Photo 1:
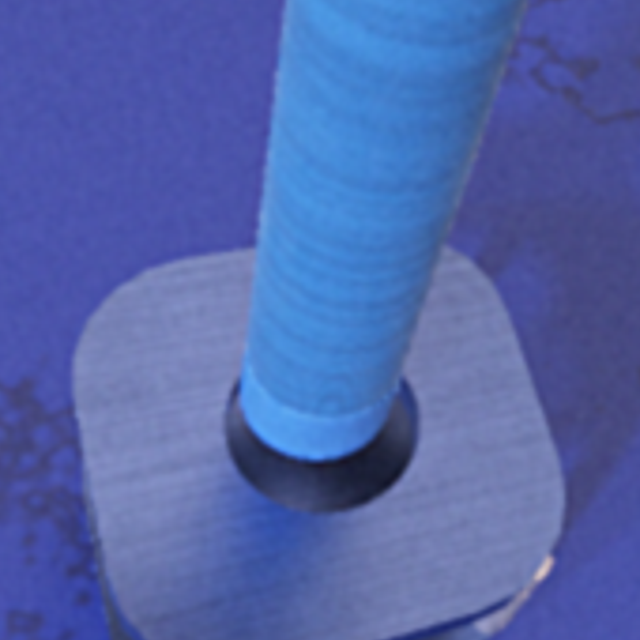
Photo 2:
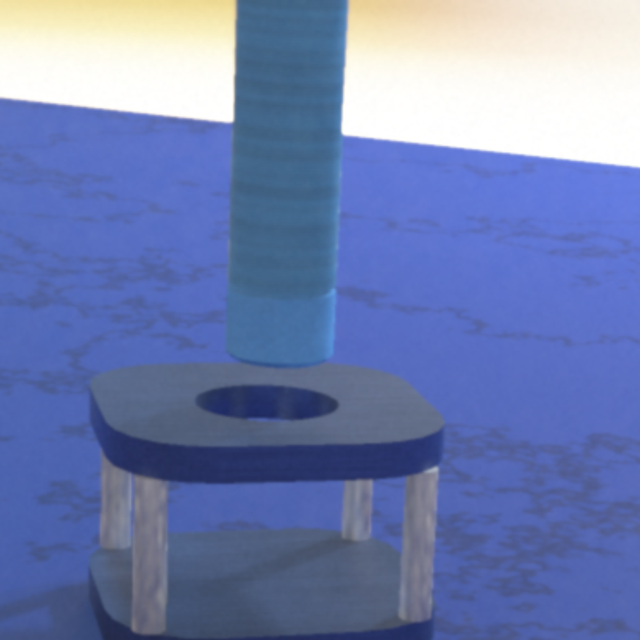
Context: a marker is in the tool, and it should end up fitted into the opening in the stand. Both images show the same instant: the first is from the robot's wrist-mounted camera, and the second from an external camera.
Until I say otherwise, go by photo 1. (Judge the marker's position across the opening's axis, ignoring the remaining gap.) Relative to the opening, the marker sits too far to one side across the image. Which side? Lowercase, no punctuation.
left
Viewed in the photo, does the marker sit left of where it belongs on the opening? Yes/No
Yes
